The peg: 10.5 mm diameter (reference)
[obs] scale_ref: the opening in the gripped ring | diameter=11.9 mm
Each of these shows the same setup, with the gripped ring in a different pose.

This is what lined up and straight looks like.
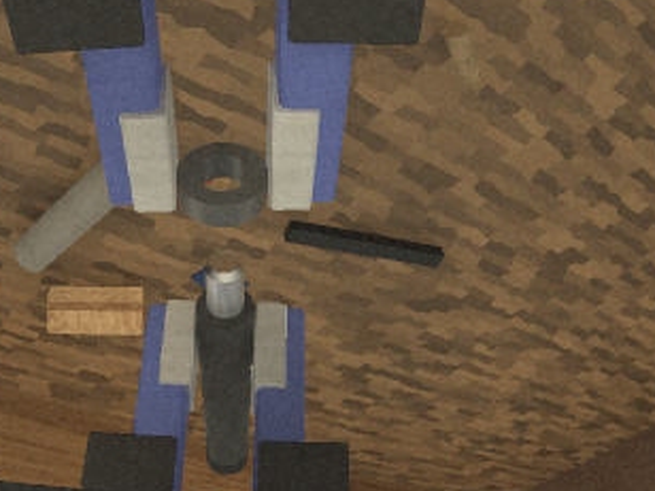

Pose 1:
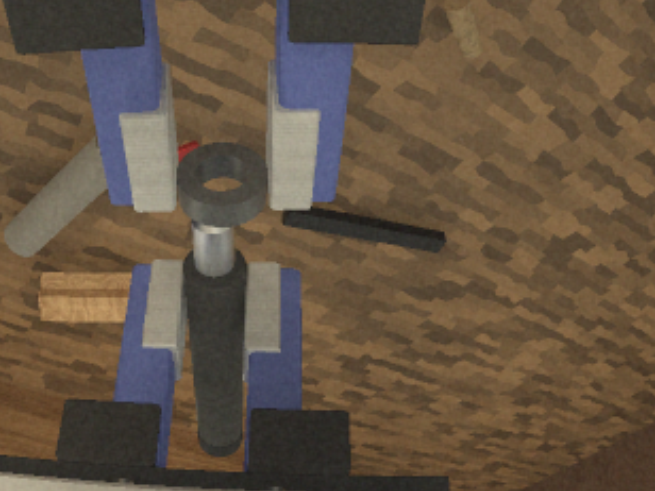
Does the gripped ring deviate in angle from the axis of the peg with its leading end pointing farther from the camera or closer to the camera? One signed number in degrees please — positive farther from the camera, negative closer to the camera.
0
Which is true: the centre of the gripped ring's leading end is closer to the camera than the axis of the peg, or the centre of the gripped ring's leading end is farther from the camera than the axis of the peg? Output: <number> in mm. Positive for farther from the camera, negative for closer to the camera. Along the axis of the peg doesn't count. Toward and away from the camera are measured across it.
0.0
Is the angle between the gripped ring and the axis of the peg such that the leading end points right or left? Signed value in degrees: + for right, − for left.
0
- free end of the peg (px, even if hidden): (212, 213)

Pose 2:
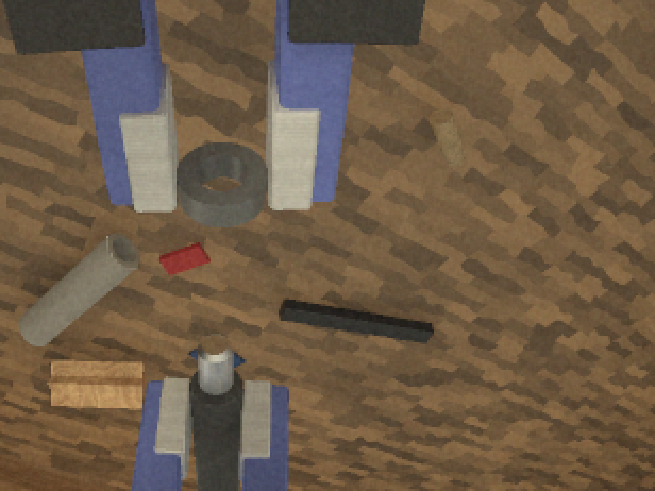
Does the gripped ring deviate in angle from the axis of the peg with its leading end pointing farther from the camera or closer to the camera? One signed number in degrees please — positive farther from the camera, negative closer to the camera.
6
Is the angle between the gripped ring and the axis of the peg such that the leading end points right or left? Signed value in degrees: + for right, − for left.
0
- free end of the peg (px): (214, 345)

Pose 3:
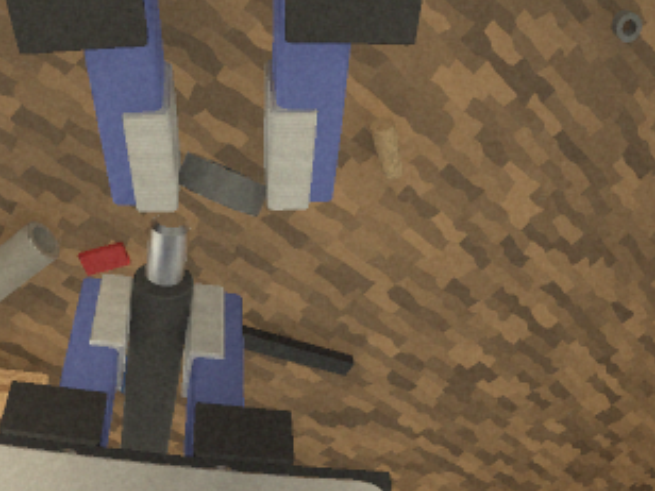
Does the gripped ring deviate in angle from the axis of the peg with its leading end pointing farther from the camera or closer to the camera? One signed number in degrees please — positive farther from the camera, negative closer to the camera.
-27
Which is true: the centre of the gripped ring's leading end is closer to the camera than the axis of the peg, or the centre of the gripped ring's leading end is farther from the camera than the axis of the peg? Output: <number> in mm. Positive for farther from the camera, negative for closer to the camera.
-13.3
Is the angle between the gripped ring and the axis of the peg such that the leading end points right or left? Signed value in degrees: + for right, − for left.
-15
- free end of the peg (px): (170, 219)

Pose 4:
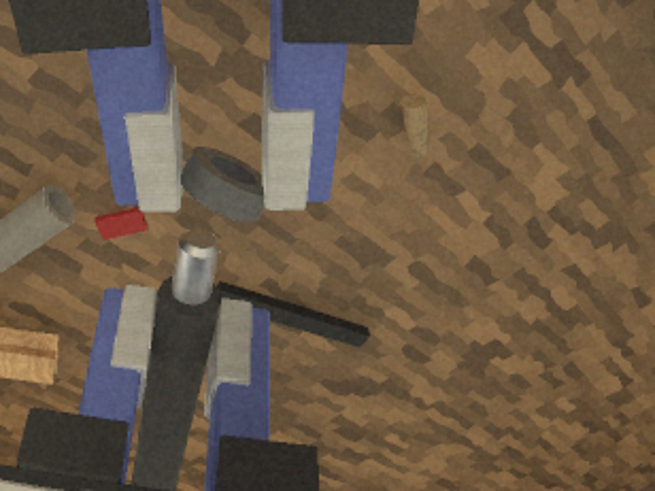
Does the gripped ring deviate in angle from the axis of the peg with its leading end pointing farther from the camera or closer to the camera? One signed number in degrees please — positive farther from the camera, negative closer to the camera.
-17
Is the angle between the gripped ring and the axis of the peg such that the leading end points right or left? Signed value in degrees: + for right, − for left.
-16
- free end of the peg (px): (200, 238)
